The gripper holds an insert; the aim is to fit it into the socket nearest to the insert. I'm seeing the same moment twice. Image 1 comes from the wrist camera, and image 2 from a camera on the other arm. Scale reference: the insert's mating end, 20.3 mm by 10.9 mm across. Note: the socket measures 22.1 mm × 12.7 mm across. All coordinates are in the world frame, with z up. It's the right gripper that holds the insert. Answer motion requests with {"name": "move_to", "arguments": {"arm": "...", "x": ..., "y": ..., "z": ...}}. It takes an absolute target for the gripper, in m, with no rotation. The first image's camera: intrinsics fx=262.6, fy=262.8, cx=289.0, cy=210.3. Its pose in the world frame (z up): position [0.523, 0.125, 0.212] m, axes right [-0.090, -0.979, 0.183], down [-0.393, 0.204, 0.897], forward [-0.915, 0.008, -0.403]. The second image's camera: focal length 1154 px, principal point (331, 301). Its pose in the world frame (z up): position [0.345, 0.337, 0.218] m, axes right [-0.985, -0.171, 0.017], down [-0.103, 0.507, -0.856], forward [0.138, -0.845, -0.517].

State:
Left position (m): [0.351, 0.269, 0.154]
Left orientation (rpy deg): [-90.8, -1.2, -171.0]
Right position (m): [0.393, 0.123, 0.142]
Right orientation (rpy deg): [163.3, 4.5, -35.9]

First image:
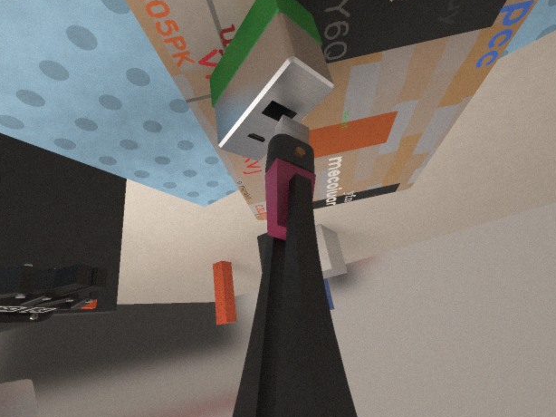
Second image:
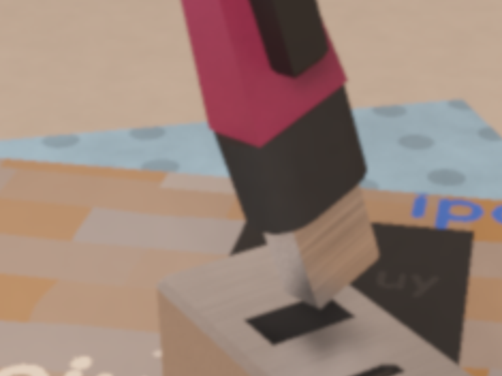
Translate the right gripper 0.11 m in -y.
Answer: {"name": "move_to", "arguments": {"arm": "right", "x": 0.393, "y": 0.013, "z": 0.142}}
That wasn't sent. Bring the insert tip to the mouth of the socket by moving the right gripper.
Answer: {"name": "move_to", "arguments": {"arm": "right", "x": 0.399, "y": 0.130, "z": 0.134}}
